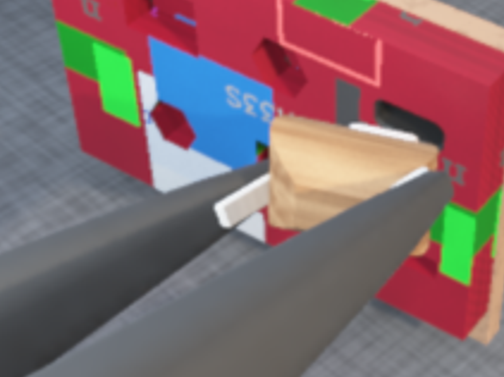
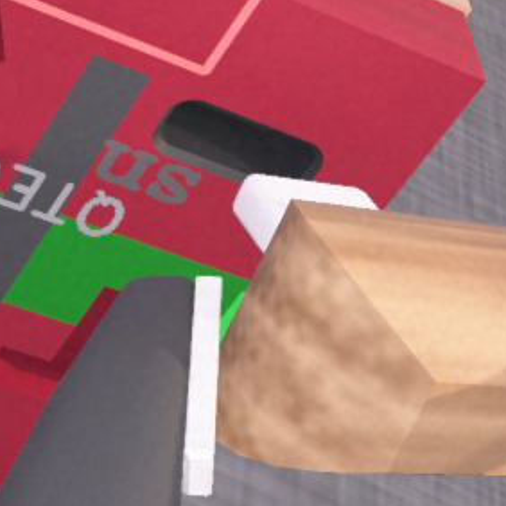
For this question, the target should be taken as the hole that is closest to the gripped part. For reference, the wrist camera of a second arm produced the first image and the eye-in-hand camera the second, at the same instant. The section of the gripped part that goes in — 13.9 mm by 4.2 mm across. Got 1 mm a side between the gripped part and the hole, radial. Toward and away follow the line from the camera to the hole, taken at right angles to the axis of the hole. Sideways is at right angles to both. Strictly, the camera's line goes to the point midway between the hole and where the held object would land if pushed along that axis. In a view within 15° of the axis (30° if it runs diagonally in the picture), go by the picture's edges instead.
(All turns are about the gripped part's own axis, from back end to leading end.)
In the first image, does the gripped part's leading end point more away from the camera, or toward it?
away

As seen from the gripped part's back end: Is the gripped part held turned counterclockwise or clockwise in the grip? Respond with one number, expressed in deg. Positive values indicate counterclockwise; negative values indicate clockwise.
-22
